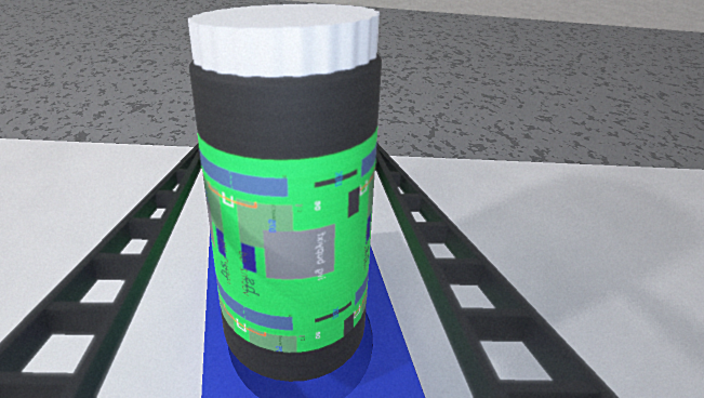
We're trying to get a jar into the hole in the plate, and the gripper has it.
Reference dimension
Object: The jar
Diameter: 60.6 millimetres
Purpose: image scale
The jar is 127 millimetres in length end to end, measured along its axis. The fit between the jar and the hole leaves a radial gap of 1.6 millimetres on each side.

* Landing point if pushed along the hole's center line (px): (293, 326)
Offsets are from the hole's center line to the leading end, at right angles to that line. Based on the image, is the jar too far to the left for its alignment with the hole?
Yes
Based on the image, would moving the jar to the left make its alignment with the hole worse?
Yes
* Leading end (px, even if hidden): (293, 317)
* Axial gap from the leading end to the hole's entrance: 7.2 mm
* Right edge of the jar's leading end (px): (359, 318)
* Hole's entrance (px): (299, 329)
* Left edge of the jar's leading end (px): (229, 315)
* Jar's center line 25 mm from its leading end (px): (292, 272)
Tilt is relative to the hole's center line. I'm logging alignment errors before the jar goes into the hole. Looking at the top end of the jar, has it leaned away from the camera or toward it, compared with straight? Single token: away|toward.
away
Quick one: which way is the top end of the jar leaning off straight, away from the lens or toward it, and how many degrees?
Away from the lens, 12°
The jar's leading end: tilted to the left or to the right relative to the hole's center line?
Right
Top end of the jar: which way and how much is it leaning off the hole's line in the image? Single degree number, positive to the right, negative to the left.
-3°
